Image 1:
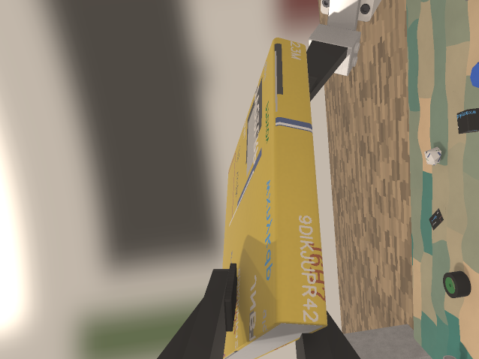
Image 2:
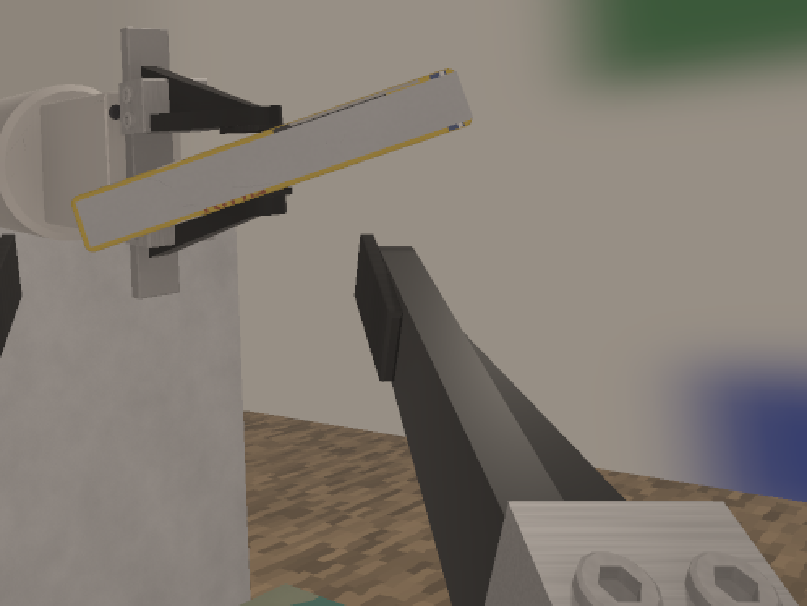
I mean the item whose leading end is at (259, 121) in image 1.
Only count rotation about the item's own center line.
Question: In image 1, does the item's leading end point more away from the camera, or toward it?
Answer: away

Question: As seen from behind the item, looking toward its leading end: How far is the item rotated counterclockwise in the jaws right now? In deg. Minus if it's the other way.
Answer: -16
